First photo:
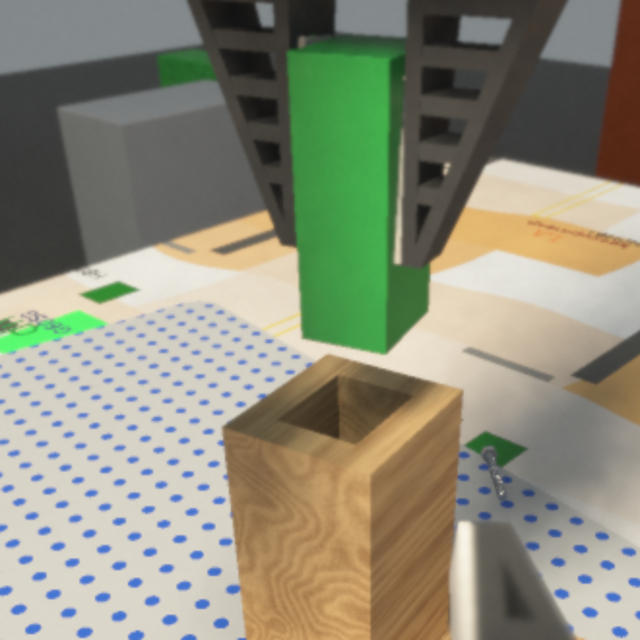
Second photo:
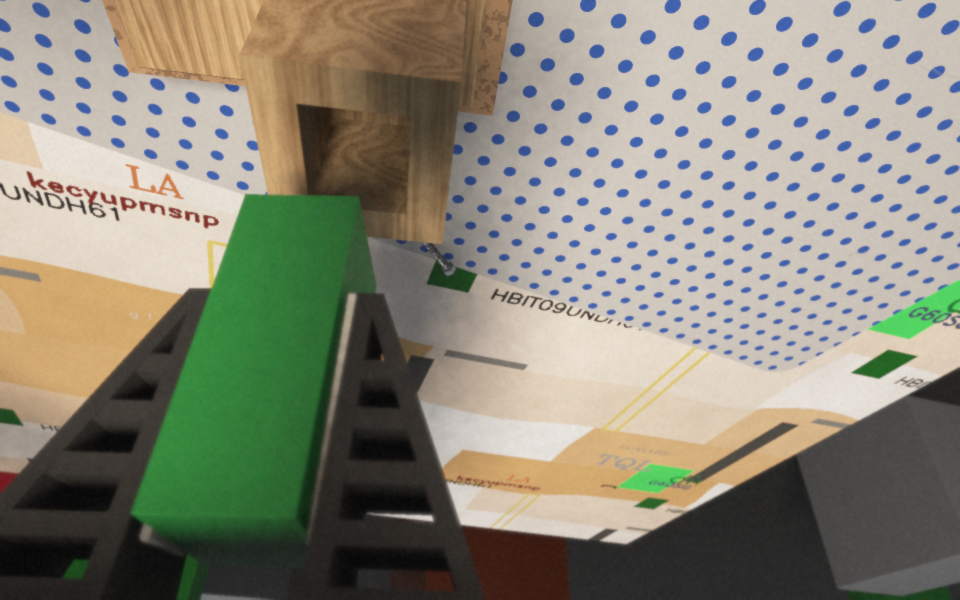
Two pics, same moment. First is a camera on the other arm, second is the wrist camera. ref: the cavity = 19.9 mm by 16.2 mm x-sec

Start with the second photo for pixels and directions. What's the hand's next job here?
Roll the held piece 7° clockwise, as seen from its rear end. Shift the held piece 3.1 mm to the right and 2.0 mm toward the viewer. Then guide it straight in.
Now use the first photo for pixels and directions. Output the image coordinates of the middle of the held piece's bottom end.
[367, 325]
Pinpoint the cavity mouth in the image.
[346, 407]
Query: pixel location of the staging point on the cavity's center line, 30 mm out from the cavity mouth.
[343, 237]
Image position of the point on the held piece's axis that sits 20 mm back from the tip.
[366, 201]
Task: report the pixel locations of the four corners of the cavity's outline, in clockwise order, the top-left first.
[275, 420], [338, 374], [414, 395], [356, 445]
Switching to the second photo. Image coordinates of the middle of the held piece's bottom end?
[316, 242]
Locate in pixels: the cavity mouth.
[356, 164]
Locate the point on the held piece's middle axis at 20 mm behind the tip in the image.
[287, 364]
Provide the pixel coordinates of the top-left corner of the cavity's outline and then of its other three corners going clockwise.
[296, 103], [410, 116], [406, 214], [309, 204]
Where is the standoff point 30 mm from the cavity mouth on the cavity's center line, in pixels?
[323, 322]
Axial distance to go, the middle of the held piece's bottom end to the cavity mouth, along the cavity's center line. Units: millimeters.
15.7 mm
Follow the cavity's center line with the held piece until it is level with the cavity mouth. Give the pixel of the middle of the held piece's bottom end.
[334, 168]
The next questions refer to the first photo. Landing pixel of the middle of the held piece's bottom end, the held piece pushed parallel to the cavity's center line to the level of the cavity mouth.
[367, 409]
